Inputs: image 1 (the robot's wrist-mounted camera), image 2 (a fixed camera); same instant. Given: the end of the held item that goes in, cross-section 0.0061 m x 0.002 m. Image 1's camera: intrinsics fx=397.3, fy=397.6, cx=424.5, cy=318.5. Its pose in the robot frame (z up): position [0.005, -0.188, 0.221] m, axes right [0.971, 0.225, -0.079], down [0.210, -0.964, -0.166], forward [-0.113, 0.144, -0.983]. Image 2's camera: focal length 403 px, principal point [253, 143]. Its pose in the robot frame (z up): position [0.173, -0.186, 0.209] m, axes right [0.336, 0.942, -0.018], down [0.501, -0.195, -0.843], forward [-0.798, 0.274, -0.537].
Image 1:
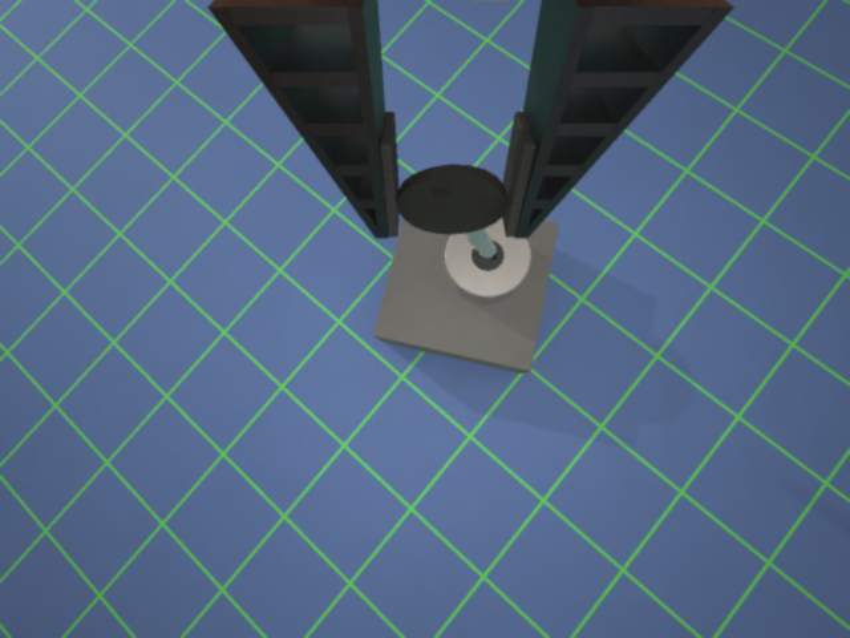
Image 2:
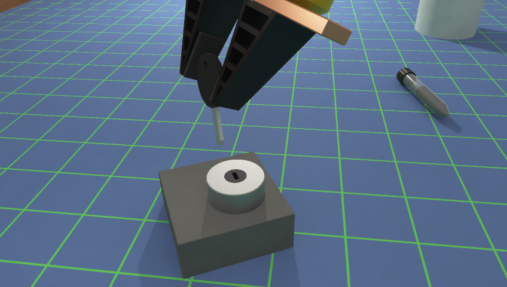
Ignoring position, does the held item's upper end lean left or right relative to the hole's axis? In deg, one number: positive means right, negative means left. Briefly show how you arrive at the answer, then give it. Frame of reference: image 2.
Leading end at [220, 145]
30 mm back along its center line: [211, 85]
If it were straight, that would be at [216, 90]
The difference has a component of 4.7 px left
At about 2.11 px/mm, that's 4.7 / 2.11 = 2.2 mm
Its upper end leans asin(2.2 / 30) = 4° that way, so its leading end points right
So: -4

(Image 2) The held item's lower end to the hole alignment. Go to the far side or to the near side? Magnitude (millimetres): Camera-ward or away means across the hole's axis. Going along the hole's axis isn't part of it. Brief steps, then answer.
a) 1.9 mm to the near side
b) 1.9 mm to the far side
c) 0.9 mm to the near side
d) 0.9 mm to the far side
Image 2: leading end at [220, 145], hole at [235, 175]
Image 1: leading end at [488, 254], hole at [487, 255]
Let g be the gap along the axis, d the offset away from image 2's camera, and s the offset to the right in image 2
s ≈ -6.9 mm
In image 2 it looks 15.7 mm out along the axis: 0.8 g + 0.6 d + 0.01 s = 15.7
In image 1 it looks 0.3 mm across the axis (right is positive): -0.97 d + 0.23 s = 0.3
Solving: g = 21.2 mm, d = -1.9 mm
So: b

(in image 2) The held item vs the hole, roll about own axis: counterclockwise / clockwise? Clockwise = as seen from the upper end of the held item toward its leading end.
Counterclockwise

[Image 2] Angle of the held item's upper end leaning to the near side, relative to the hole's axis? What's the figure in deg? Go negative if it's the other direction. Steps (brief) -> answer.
If it were straight, the held item would be seen about 57° from end-on
It's seen about 78° from end-on
Its upper end leans 78 - 57 = 21° to the far side, so its leading end points to the near side
So: -21
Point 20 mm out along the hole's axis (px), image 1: [492, 235]
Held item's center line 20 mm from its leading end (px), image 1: [468, 226]
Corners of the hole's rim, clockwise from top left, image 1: [479, 250], [497, 253], [495, 259], [478, 256]
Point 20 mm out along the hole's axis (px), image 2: [233, 144]
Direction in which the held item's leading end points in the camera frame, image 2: [0.12, 0.97, 0.21]
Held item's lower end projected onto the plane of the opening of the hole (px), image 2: [222, 179]
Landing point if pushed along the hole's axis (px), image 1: [484, 273]
